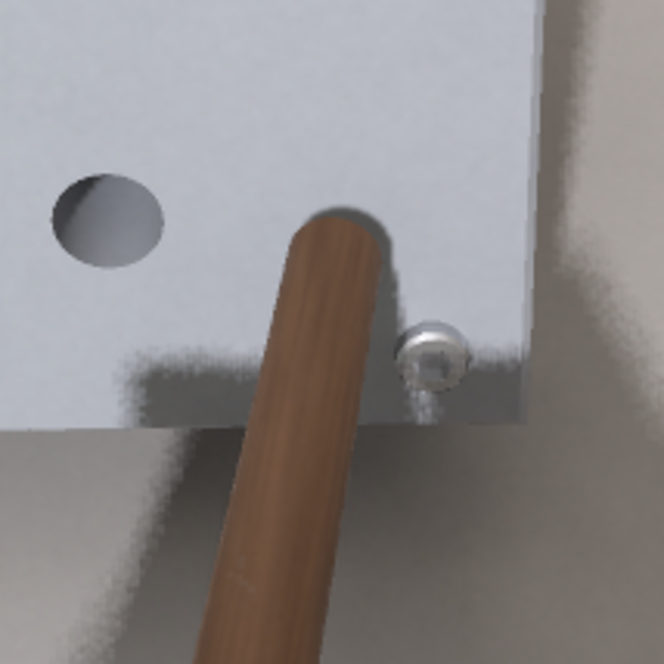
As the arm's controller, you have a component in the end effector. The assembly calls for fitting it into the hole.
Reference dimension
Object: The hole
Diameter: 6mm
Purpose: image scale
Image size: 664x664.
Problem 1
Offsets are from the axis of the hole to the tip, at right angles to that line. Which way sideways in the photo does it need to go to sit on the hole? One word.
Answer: left

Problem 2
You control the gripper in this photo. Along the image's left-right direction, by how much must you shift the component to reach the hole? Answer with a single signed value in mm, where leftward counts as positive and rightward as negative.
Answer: +12 mm

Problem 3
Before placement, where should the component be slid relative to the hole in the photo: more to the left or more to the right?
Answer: It should be slid more to the left.

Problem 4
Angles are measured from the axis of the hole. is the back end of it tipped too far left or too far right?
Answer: left
